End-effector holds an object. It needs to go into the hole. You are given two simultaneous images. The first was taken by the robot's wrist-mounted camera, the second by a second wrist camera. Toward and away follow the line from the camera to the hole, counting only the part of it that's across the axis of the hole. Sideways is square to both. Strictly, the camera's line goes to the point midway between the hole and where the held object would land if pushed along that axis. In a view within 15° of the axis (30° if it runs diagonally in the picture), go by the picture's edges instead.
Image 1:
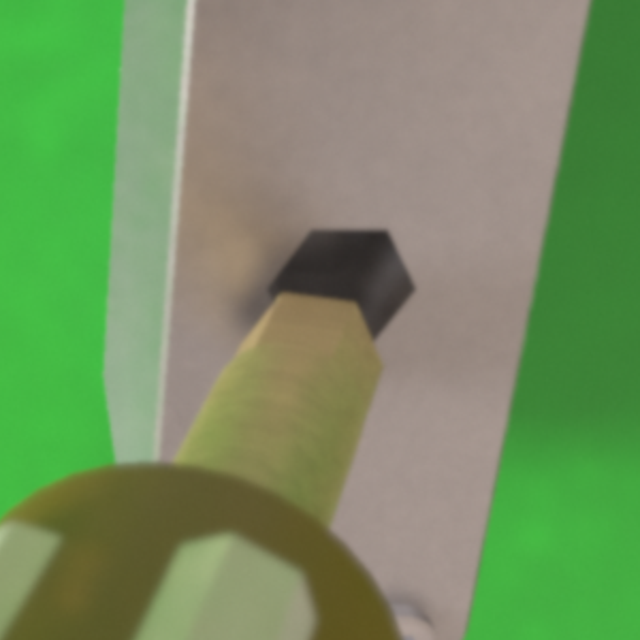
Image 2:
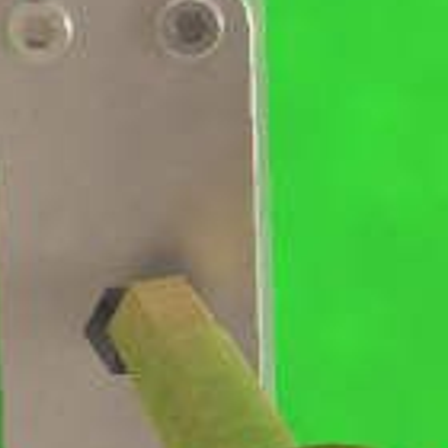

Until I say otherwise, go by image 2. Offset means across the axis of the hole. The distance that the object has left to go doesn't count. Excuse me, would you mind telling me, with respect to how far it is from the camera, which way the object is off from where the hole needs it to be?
Too near the camera
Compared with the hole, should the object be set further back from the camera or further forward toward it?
Further back
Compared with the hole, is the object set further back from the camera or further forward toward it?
Further forward
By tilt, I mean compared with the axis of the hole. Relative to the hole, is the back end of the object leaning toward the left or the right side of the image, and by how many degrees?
Toward the right side, 19.9 degrees
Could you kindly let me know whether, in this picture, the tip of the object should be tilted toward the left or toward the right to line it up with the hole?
The tip should be tilted toward the right.
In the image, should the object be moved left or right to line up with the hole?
Left
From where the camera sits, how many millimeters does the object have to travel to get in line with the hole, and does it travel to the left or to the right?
1 mm, to the left
